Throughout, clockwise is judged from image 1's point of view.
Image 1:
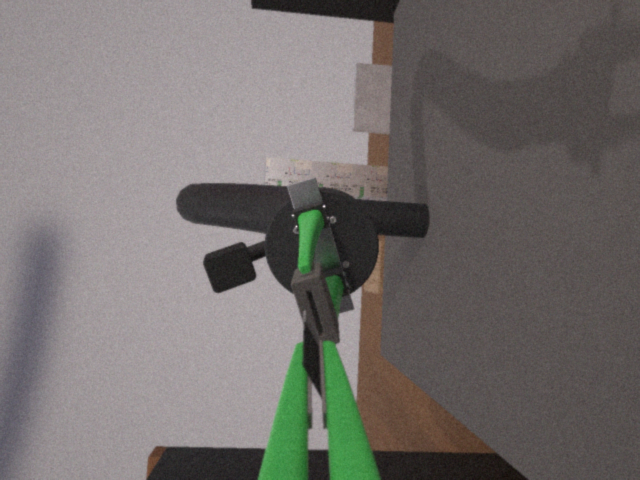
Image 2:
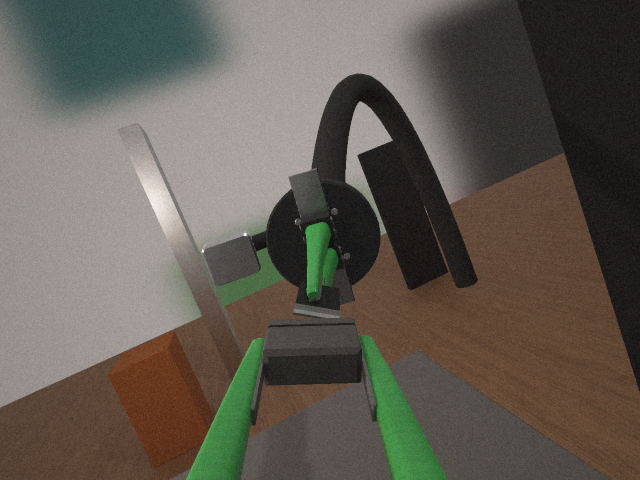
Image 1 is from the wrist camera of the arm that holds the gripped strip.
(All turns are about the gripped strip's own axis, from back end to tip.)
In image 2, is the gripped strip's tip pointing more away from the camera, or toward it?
toward

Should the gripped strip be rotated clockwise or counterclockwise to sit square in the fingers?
clockwise

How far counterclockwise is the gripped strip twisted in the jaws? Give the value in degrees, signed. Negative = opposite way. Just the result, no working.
+25.6

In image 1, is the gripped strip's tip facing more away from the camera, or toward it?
away
